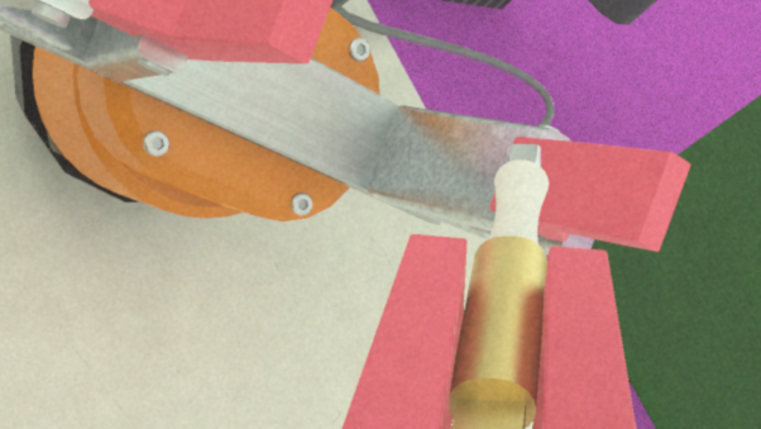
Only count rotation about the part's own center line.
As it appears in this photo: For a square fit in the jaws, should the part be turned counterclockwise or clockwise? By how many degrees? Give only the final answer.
Clockwise, 6°
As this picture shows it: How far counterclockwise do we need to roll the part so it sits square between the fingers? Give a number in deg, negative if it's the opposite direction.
-6
